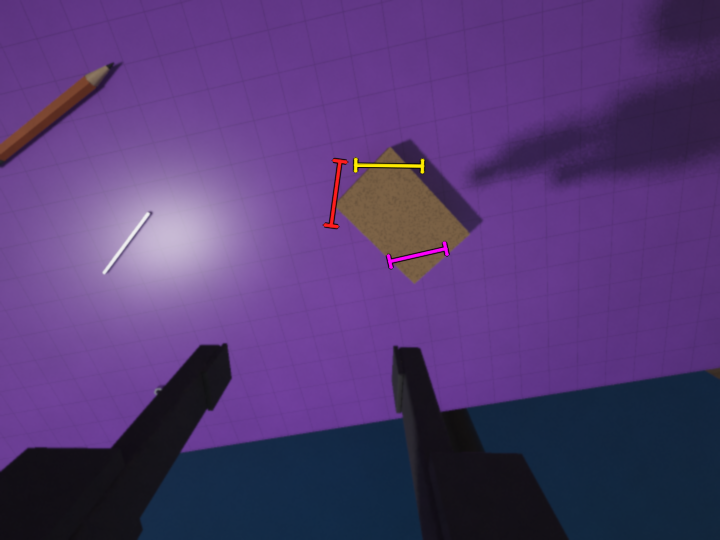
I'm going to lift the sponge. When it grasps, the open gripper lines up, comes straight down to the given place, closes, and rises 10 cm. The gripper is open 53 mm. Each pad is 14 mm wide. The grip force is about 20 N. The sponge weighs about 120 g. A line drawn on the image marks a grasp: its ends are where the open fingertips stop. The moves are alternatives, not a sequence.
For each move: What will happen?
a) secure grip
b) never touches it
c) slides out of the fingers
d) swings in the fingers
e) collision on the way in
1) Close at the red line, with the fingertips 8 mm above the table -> c
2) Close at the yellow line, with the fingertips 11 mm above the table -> c
